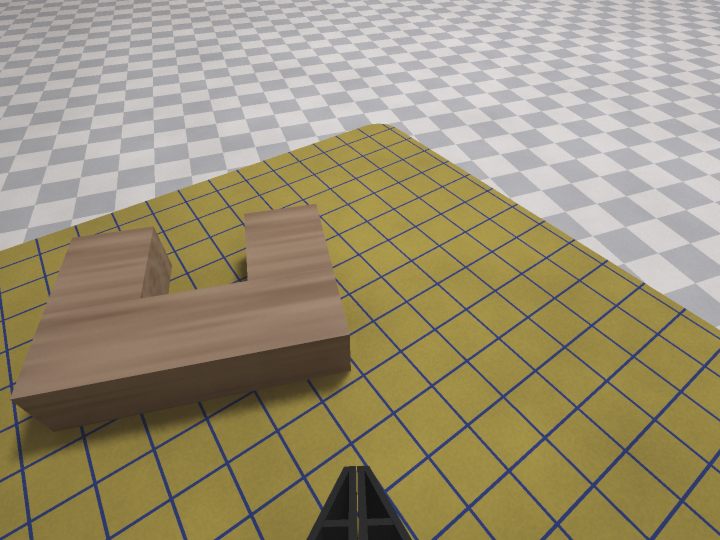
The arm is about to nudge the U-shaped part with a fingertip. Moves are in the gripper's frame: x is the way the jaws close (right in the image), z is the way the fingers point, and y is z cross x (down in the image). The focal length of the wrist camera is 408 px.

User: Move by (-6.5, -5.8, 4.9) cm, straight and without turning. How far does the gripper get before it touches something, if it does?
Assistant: About 4.2 cm
